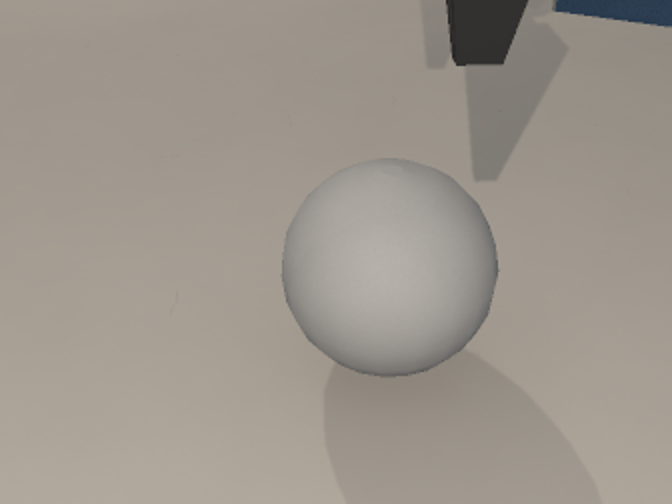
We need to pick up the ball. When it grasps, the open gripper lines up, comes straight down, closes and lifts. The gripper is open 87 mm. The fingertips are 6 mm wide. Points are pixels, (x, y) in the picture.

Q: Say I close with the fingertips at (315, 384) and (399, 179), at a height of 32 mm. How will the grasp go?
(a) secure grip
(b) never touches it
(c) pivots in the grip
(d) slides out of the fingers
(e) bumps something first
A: a
